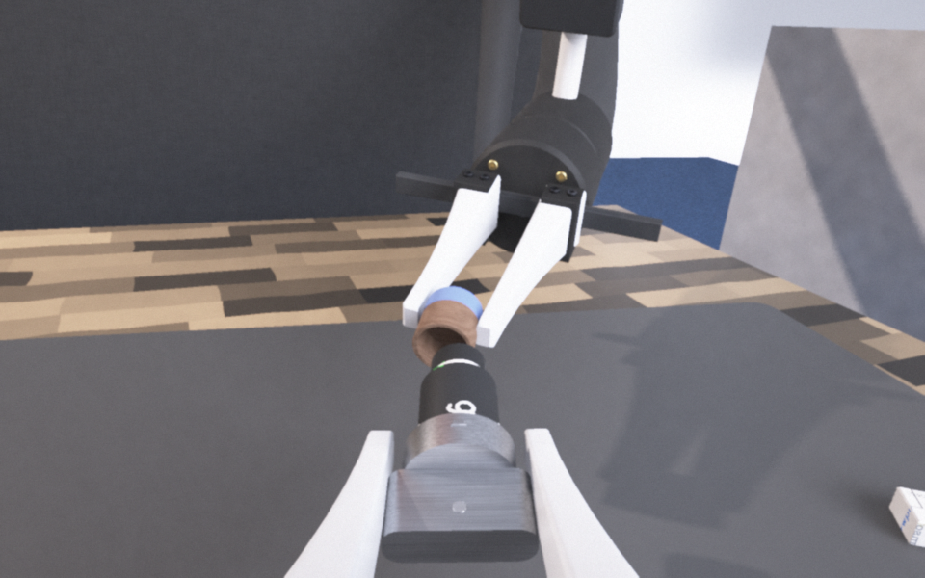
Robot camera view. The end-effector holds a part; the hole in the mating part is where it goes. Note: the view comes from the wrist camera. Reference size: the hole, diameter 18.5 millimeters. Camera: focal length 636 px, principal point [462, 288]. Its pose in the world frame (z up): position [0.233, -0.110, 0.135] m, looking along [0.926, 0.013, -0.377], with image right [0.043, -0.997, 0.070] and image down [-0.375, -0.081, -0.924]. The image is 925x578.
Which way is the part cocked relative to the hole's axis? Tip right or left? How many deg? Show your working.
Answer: Tip at [458, 363]
50 mm back along its center line: [459, 490]
If it were straight, that would be at [423, 489]
The difference has a component of 34.7 px right
At about 3.95 px/mm, that's 34.7 / 3.95 = 8.8 mm
Its tail end leans asin(8.8 / 50) = 10° that way, so its tip points left
Answer: 10° left

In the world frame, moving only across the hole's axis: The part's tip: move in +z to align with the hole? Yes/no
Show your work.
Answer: Move right ≈ -6.6 mm, along [-0.08, -0.98, -0.19]
Move away from the camera ≈ 9.4 mm, along [0.22, 0.17, -0.96]
z: -6.6 × -0.19 + 9.4 × -0.96 = -7.8 mm
Answer: no

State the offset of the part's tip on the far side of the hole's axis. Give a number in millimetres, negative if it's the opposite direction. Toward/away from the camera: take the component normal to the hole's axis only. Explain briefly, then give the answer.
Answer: Tip at [458, 363], hole at [442, 348]
Gap along the axis ≈ 16.0 mm
Pushed straight in, it lands at [466, 333]
Its miss has a component of 21.1 px towards the camera
Scale that way ≈ 2.25 px/mm
Offset = 21.1 / 2.25 = 9.4 mm
Answer: -9.4

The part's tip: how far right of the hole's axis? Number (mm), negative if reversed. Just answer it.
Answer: 6.6

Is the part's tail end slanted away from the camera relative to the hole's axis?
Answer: no

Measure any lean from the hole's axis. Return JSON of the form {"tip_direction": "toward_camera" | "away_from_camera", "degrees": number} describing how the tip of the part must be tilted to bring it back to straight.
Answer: {"tip_direction": "toward_camera", "degrees": 3}

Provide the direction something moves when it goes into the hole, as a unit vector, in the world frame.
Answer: [0.97, -0.12, 0.21]

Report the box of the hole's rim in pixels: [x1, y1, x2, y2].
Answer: [416, 326, 468, 368]

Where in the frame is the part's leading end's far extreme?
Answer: [452, 382]

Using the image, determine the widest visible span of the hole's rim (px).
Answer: 53

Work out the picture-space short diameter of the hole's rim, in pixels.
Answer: 40

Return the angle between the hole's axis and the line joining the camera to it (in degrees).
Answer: 40

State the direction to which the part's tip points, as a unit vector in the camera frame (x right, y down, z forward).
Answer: [-0.01, -0.55, 0.84]
